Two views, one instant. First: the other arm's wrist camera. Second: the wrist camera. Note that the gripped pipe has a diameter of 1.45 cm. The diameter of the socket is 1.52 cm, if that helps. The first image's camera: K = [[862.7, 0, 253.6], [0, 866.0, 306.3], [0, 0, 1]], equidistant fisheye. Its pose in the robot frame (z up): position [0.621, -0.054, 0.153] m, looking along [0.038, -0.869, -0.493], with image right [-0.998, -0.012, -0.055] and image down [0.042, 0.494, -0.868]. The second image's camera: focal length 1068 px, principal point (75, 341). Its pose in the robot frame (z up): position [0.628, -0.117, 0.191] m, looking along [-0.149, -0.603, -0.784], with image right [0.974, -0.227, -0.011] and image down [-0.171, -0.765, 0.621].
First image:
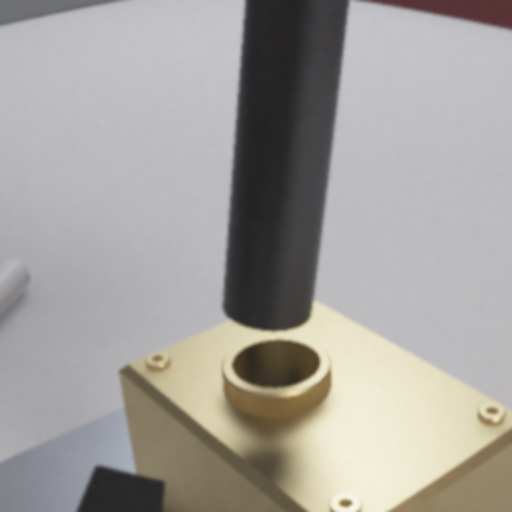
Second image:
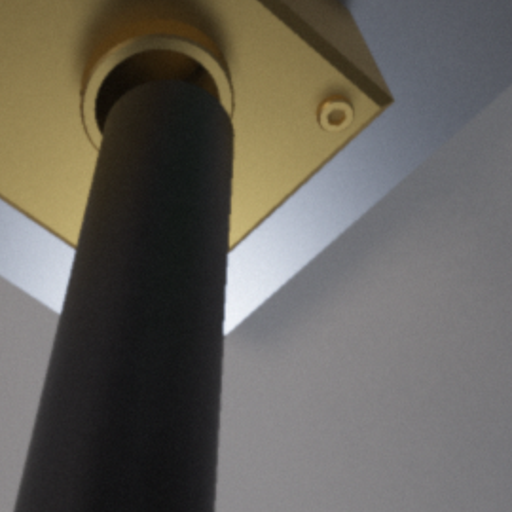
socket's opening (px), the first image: (276, 362)
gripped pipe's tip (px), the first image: (267, 308)
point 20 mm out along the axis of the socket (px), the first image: (270, 255)
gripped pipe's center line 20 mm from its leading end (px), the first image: (278, 191)
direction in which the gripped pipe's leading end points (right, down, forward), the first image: [-0.08, 0.87, 0.48]
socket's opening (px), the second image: (157, 109)
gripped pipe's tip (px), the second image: (168, 139)
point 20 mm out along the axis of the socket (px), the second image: (166, 194)
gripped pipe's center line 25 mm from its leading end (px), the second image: (149, 276)
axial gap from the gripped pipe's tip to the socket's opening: 11 mm
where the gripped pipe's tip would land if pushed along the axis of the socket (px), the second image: (163, 94)
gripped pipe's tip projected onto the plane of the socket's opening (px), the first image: (270, 368)
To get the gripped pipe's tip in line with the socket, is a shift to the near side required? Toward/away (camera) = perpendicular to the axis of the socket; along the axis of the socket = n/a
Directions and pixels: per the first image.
no
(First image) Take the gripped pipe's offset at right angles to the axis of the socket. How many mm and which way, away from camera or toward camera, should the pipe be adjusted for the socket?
2 mm away from the camera.
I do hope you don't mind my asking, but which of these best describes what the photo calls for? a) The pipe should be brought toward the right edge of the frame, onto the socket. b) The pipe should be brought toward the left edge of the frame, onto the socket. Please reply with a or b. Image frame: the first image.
a
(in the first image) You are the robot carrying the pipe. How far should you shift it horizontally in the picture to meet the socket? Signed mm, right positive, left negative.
+1 mm
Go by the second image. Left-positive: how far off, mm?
-1 mm
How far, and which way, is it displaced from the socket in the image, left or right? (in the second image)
1 mm right
